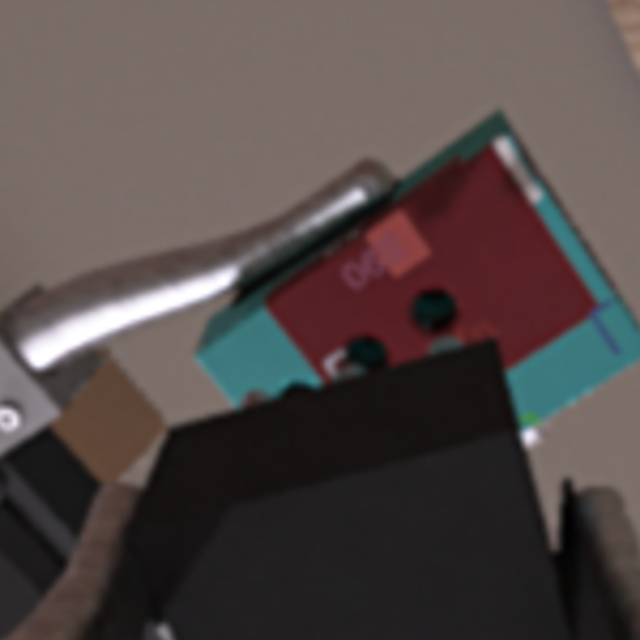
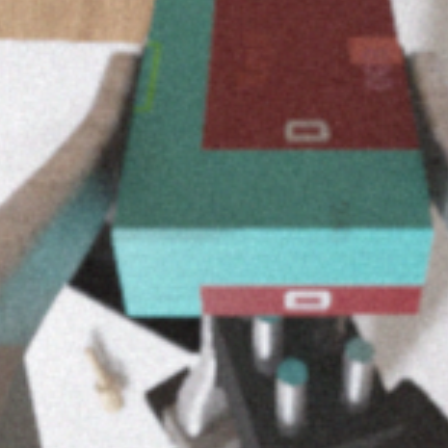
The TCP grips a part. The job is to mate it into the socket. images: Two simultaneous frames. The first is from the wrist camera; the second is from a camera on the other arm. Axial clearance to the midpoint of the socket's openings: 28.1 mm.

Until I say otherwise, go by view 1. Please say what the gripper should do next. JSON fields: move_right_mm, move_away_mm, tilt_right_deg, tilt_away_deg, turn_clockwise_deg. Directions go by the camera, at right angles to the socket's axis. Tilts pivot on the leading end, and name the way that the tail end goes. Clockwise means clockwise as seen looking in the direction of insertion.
{"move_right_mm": 3.1, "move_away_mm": 6.0, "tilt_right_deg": 0, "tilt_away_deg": 0, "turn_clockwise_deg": -19}
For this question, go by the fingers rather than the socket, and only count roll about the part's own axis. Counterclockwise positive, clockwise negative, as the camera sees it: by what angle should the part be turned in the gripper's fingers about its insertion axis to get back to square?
-17°
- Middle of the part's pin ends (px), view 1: (365, 426)
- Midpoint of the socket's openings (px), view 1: (390, 390)
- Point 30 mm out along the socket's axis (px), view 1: (389, 477)
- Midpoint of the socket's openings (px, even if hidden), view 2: (260, 199)
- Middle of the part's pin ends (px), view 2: (300, 301)
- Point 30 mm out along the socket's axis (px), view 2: (262, 313)
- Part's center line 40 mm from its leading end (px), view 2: (296, 416)
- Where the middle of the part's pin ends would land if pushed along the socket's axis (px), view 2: (304, 193)
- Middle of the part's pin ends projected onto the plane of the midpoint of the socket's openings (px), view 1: (370, 350)
